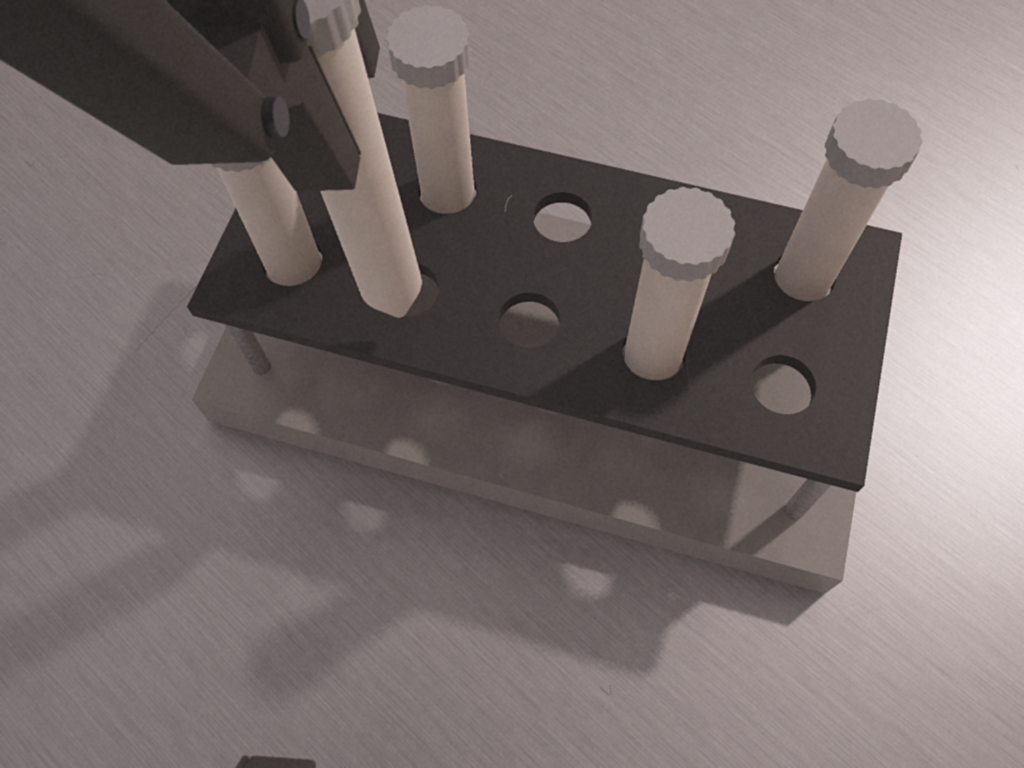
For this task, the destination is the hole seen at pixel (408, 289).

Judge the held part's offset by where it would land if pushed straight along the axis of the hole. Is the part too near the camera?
Yes
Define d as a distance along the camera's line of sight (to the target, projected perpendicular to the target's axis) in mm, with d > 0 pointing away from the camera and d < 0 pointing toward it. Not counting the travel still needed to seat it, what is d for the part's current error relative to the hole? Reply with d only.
-10.0
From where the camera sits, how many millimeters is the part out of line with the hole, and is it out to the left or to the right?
3.2 mm, to the left
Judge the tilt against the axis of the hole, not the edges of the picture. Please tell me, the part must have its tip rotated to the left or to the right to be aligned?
To the left.
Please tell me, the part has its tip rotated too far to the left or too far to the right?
Too far to the right.
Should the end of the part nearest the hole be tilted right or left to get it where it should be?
left
